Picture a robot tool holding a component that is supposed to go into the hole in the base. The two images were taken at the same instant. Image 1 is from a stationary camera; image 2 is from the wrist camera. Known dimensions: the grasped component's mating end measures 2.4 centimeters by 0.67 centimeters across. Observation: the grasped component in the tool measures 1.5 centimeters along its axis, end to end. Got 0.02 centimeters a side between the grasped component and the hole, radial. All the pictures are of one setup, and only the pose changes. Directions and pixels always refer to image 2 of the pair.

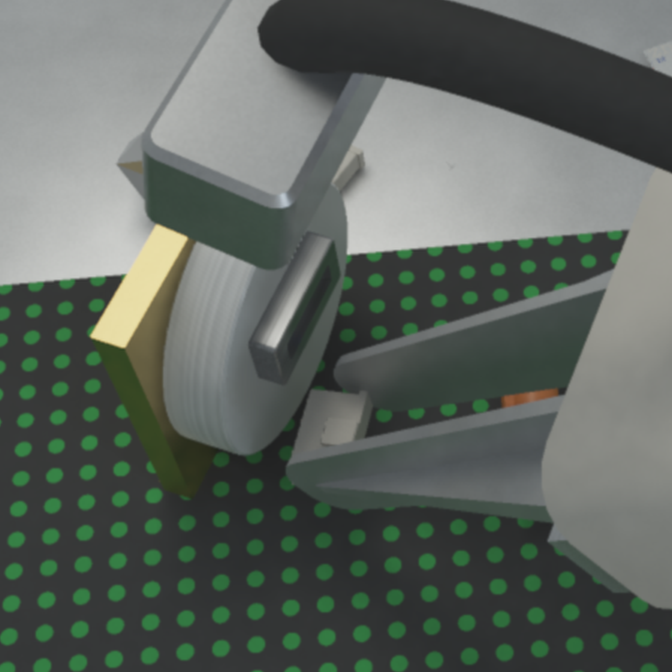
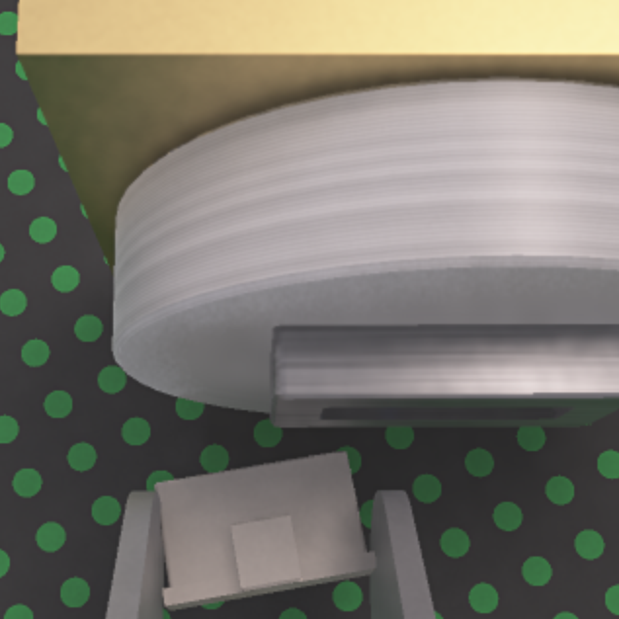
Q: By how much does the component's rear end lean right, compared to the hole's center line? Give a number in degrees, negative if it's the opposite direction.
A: +10

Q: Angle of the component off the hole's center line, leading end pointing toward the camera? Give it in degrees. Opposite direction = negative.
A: -4

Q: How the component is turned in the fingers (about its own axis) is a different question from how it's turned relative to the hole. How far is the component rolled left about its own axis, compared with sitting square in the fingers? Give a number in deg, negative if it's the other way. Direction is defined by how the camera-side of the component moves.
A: 0
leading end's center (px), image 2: (250, 471)
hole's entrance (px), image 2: (443, 413)

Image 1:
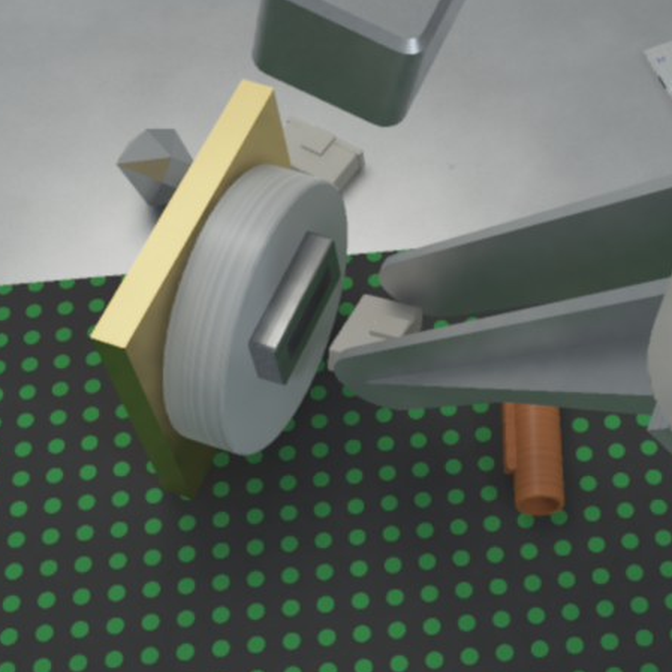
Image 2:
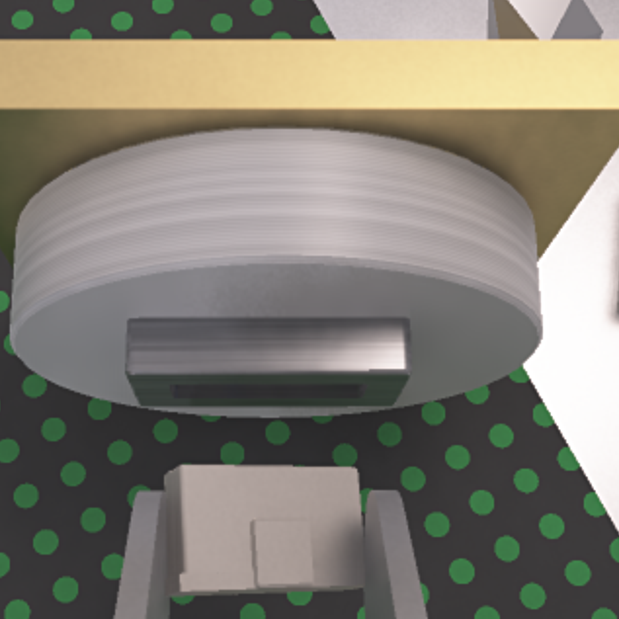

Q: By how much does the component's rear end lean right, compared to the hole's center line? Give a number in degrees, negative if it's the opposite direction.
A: +3

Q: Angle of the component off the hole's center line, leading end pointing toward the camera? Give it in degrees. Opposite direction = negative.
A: 0

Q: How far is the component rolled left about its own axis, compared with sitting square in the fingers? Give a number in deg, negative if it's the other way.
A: -23
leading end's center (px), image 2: (262, 470)
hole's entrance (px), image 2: (268, 391)

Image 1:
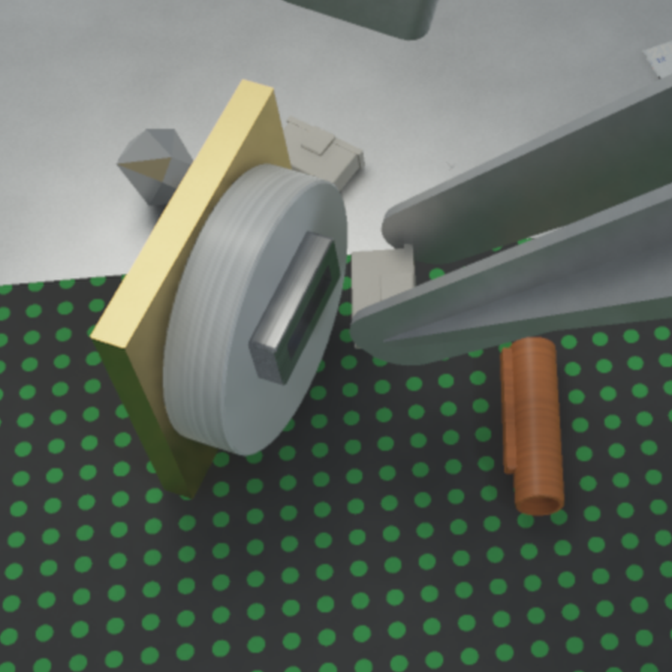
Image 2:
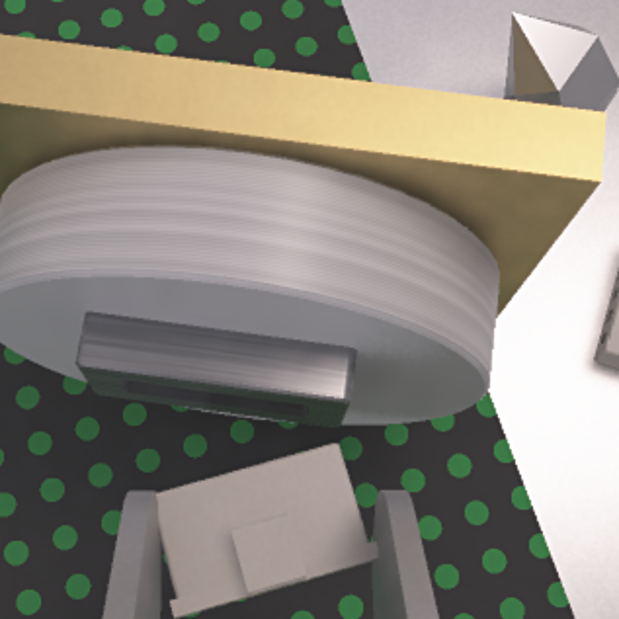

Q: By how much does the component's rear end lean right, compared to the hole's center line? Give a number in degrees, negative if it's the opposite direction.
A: +24

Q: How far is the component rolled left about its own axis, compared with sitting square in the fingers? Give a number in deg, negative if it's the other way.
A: 0
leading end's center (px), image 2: (244, 472)
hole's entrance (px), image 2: (214, 398)

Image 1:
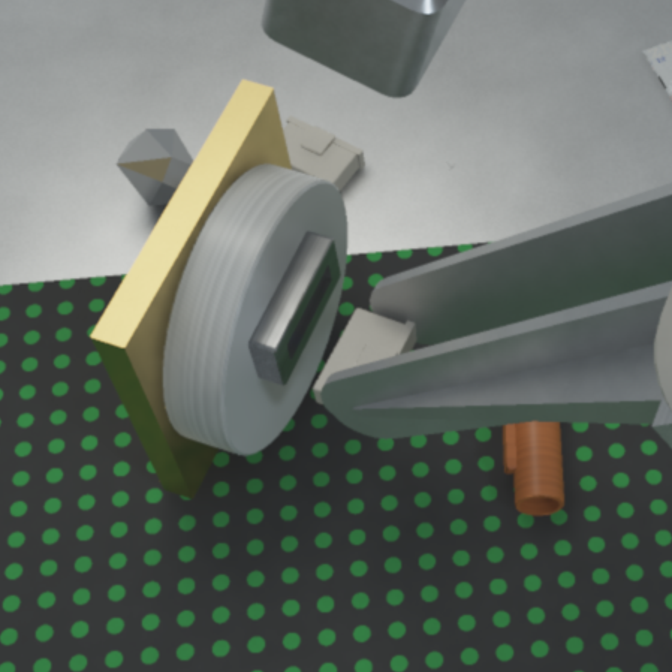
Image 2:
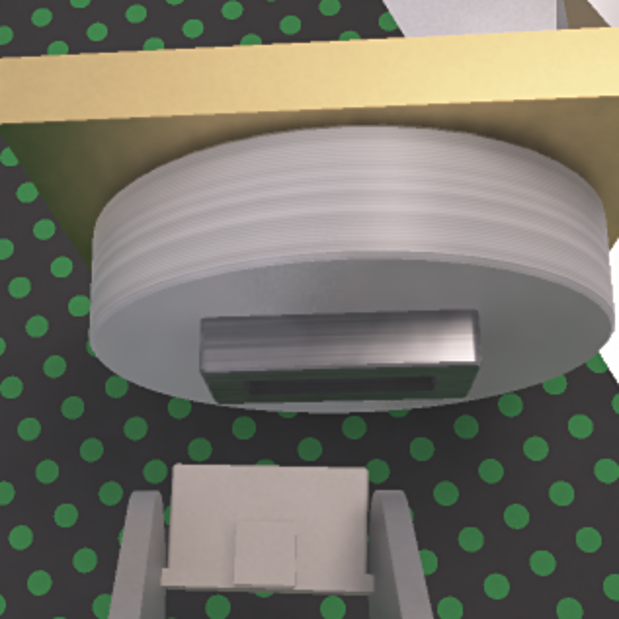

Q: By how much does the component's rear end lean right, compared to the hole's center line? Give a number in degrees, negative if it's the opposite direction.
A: -2

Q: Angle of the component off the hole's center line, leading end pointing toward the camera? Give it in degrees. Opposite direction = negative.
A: 0

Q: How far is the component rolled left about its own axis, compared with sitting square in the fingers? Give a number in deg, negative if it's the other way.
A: +5
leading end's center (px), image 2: (271, 470)
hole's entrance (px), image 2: (339, 385)

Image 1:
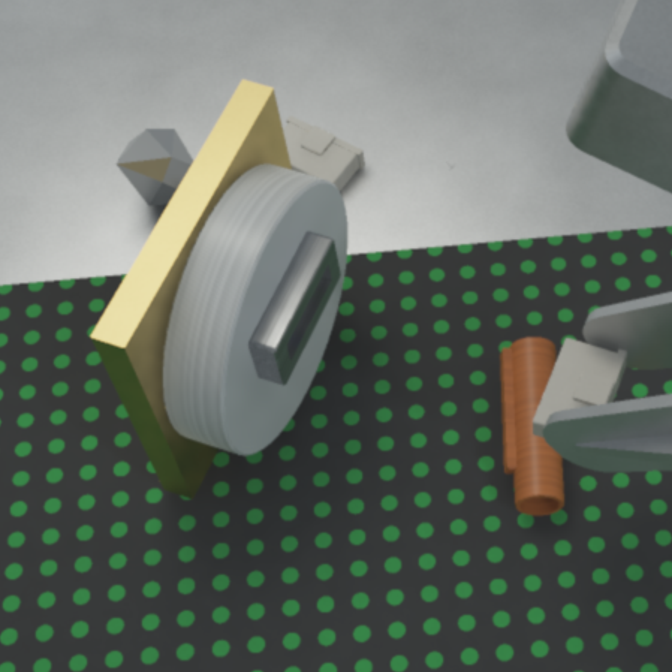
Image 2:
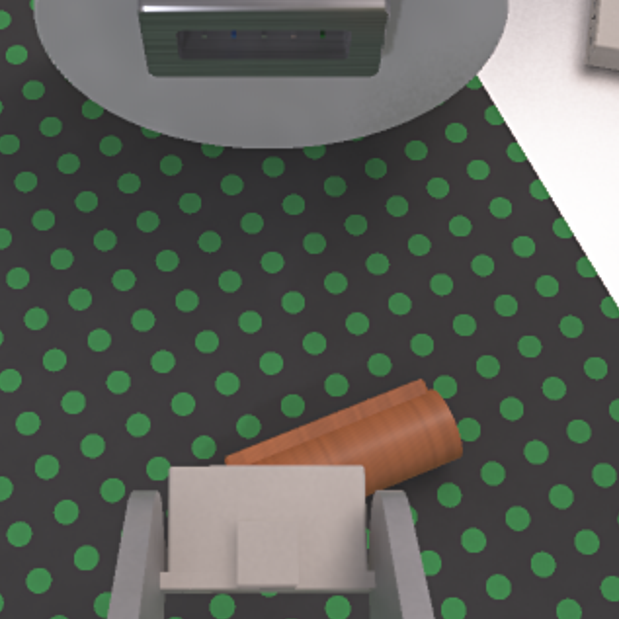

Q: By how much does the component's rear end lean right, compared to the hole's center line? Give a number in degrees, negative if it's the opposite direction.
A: 0

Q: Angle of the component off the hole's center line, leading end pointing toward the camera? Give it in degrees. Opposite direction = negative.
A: 0

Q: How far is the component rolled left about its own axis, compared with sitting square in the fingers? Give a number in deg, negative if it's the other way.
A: 0
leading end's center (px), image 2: (266, 470)
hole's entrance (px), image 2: (263, 45)
